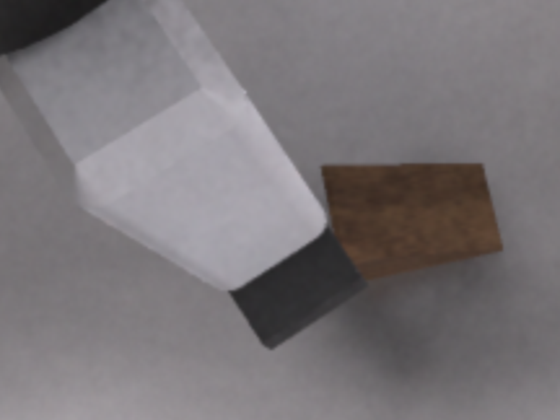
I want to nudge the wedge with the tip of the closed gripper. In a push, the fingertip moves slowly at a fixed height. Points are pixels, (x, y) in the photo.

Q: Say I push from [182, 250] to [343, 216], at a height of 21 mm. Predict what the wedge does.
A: It slides along with almost no turn.
